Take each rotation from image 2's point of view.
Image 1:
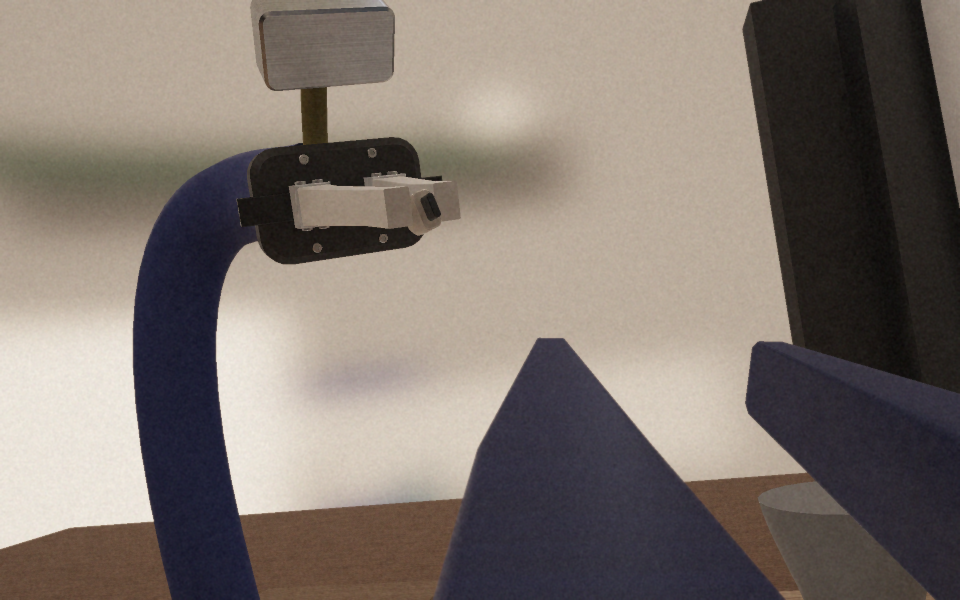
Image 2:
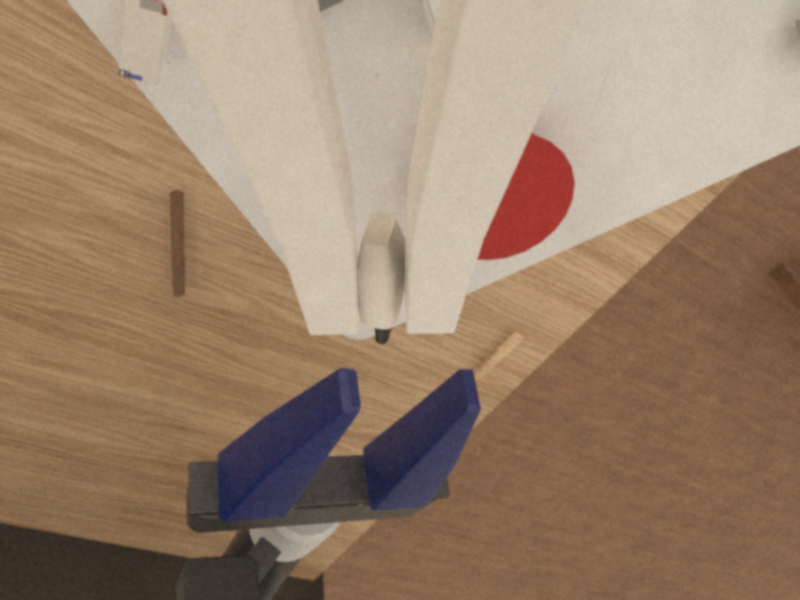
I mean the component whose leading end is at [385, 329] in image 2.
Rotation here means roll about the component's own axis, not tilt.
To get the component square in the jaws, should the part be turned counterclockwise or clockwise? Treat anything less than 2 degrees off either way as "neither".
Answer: counterclockwise

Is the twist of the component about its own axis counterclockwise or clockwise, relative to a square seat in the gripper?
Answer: clockwise
